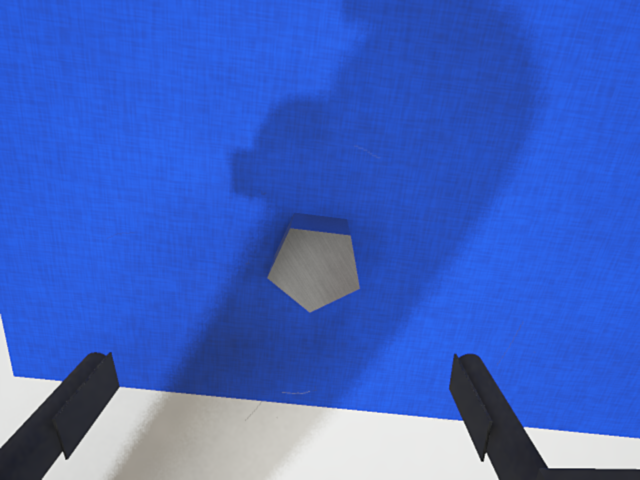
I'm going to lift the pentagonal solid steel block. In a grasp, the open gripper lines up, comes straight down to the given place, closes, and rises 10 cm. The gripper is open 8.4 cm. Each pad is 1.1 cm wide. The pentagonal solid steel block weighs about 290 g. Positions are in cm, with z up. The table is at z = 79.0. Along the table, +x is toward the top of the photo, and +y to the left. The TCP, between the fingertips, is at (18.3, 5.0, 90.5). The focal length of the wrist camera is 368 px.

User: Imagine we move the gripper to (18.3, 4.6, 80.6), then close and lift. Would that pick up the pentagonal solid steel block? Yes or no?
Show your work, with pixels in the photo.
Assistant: Open fingertips: (228, 236) and (394, 236)
Their height above the table: 1.6 cm
Way in: clear.
The fingers overlap it by 1.1 cm from their tips.
Width at the pads: 3.5 cm
Once gripped, the pads press on it about 20° from head-on.
Weight: about 290 g
Center of mass: (316, 258), 1.4 cm horizontally from the middle of where it's gripped
The pads can hold that.
Answer: Yes
